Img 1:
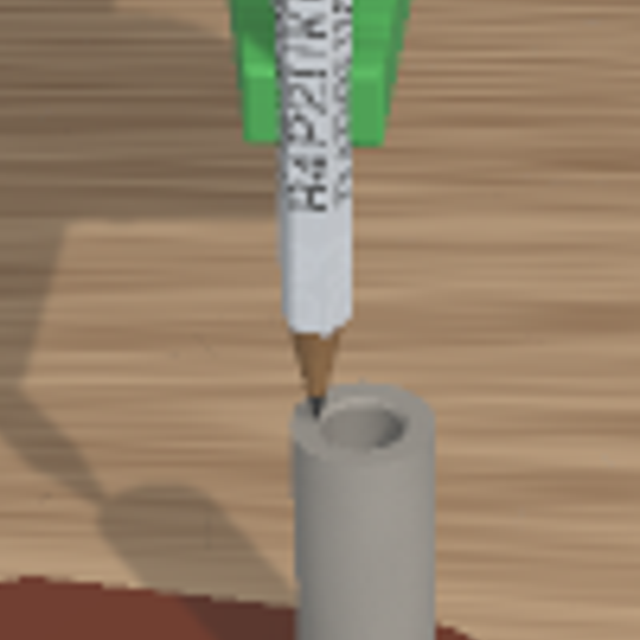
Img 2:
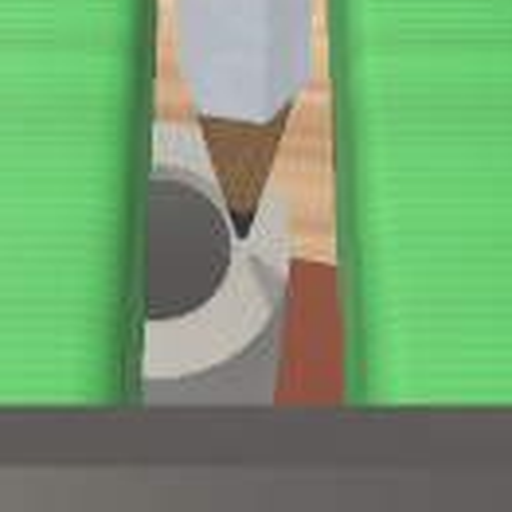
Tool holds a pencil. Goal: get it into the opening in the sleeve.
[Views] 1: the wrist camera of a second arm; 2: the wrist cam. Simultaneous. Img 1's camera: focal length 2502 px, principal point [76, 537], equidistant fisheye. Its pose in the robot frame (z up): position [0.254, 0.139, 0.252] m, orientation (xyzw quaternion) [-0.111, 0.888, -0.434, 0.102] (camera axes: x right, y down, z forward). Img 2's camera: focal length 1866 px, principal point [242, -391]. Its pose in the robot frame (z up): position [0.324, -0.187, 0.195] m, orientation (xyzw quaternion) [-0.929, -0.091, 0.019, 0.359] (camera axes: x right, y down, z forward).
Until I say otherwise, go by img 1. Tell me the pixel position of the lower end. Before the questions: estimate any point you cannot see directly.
[316, 415]
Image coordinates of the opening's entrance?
[362, 423]
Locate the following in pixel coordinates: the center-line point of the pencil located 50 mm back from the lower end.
[313, 120]
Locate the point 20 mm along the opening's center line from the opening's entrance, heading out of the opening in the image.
[359, 296]
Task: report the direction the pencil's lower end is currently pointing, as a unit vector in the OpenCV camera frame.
[0.07, 0.67, 0.74]
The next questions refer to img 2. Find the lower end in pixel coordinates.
[242, 233]
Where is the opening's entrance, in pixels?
[159, 243]
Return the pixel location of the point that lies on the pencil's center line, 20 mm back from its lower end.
[242, 59]
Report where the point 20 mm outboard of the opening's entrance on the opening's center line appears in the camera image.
[158, 117]
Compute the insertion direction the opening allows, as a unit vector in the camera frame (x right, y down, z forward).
[-0.03, 0.67, 0.74]
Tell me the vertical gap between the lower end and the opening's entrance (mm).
1.4 mm
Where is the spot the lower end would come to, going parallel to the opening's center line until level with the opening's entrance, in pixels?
[241, 241]
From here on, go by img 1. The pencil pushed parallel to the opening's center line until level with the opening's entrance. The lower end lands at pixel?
[316, 424]
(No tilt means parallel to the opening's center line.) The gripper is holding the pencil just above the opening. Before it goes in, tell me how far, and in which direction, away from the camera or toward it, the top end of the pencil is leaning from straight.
10 degrees, toward the camera
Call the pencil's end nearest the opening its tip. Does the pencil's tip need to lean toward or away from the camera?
It needs to lean toward the camera.
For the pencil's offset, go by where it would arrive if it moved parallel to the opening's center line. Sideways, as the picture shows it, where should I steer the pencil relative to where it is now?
Further right
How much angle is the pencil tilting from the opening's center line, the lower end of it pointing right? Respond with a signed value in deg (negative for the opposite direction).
-1
